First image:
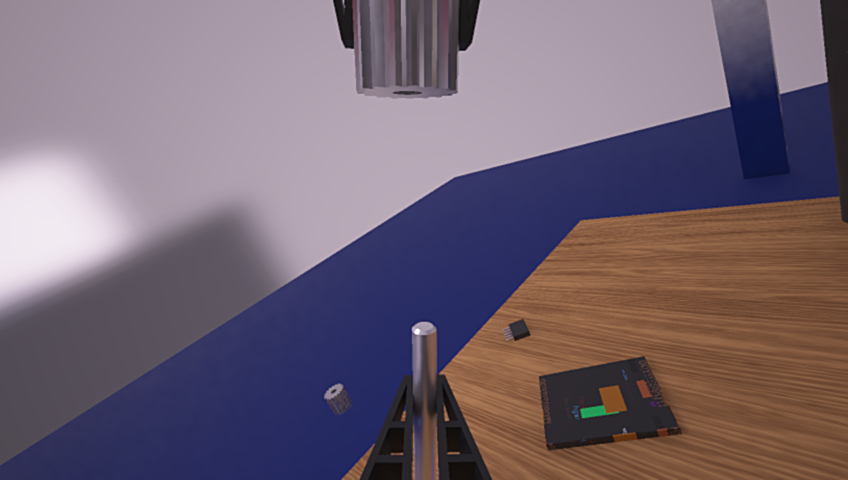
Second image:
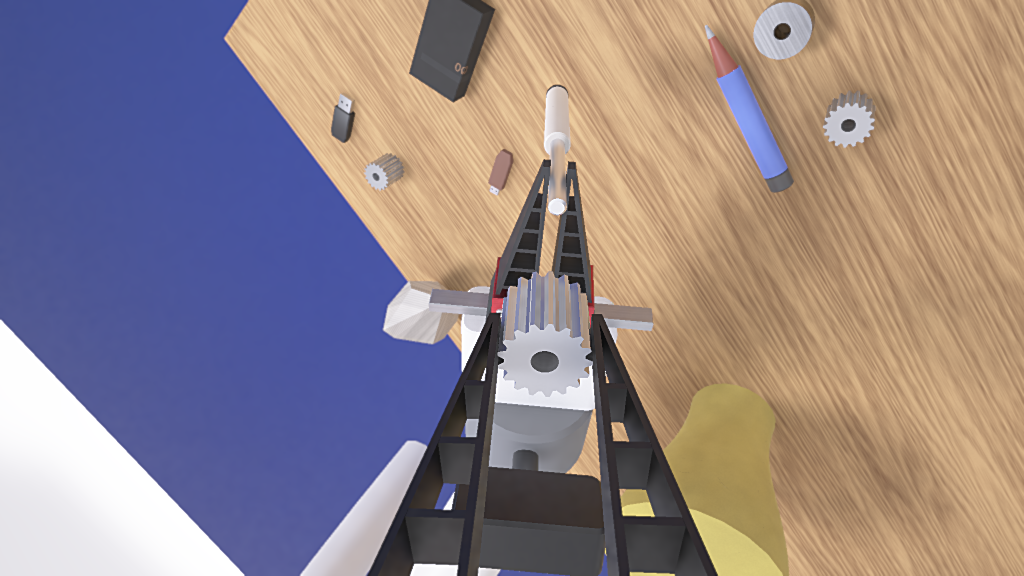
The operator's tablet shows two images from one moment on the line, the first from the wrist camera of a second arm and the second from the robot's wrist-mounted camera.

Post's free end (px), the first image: (424, 326)
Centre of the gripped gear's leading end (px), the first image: (407, 92)
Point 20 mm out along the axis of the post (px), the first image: (423, 258)
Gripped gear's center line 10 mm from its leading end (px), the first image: (406, 46)
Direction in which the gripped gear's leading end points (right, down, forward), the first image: [0.00, 0.97, 0.25]
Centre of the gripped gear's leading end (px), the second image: (545, 306)
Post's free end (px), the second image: (557, 208)
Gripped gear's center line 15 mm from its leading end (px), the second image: (545, 340)
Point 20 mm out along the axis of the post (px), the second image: (557, 234)
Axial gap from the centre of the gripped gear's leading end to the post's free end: 61.4 mm
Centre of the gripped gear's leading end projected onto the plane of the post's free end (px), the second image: (547, 208)
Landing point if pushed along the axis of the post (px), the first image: (411, 327)
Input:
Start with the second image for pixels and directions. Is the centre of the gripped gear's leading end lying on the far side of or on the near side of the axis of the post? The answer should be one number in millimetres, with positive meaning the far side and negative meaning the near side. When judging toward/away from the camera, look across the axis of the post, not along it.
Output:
+0.1
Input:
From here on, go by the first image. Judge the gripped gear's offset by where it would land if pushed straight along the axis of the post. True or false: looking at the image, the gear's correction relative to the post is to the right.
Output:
True
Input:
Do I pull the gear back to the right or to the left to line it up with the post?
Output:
right
